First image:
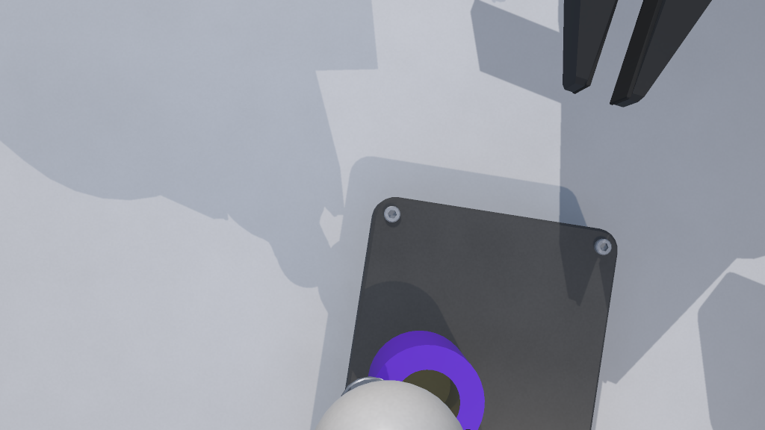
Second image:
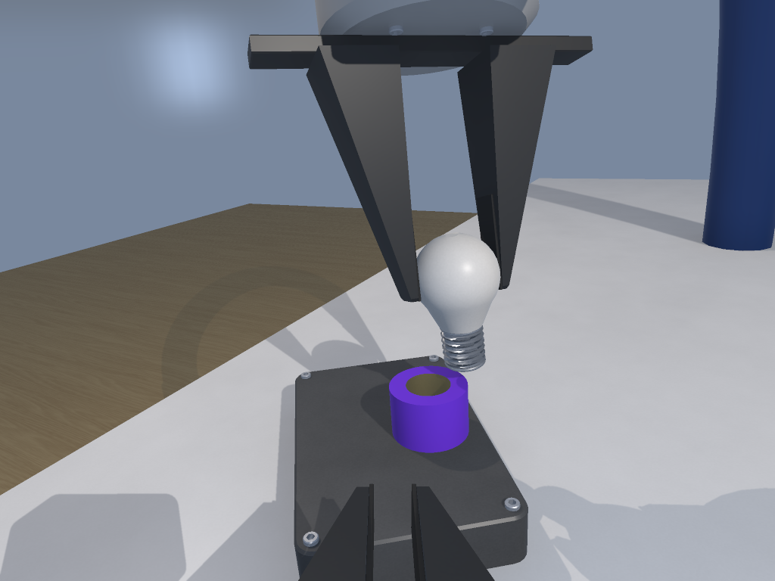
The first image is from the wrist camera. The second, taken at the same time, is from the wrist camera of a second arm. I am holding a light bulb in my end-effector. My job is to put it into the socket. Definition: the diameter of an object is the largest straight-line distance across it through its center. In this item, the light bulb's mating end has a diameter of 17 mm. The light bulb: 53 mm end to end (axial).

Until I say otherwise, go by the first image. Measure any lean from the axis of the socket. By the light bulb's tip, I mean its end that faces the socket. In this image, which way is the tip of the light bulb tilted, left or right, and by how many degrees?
Left, 5 degrees
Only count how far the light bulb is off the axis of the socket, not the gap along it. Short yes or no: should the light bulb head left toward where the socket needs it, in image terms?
No
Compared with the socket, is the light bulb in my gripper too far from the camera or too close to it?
It's too close to the camera.
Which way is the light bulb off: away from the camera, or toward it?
toward
